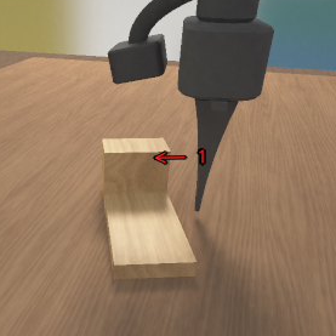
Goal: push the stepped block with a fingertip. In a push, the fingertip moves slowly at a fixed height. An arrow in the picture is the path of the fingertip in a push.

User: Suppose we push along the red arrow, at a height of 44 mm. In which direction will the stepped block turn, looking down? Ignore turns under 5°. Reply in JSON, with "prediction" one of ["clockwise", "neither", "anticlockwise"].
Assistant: {"prediction": "anticlockwise"}
